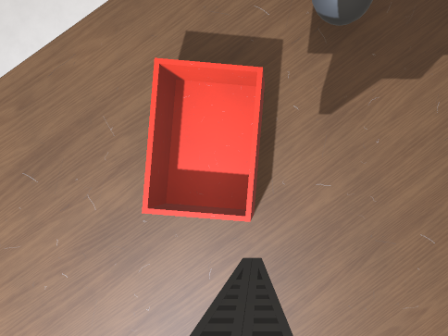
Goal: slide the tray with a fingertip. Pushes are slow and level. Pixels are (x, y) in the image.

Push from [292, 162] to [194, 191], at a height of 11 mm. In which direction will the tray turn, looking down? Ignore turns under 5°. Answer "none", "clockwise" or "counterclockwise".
clockwise
